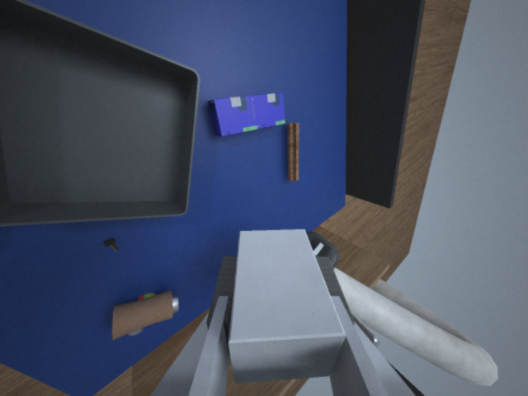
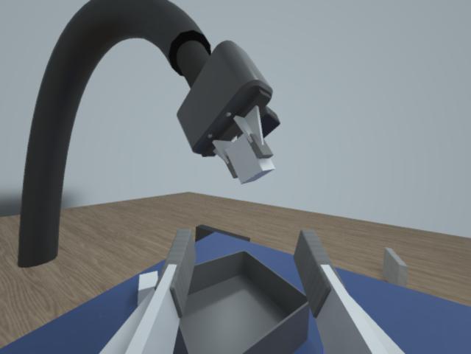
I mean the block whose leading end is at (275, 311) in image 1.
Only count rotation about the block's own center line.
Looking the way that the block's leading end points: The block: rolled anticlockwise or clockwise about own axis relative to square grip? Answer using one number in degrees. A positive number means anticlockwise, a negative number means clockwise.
3
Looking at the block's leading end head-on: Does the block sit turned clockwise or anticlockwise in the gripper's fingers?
Clockwise
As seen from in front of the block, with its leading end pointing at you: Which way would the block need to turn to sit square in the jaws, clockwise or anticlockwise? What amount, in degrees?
Anticlockwise, 3°
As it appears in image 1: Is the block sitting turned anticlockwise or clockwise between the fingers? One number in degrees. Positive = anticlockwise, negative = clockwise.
3
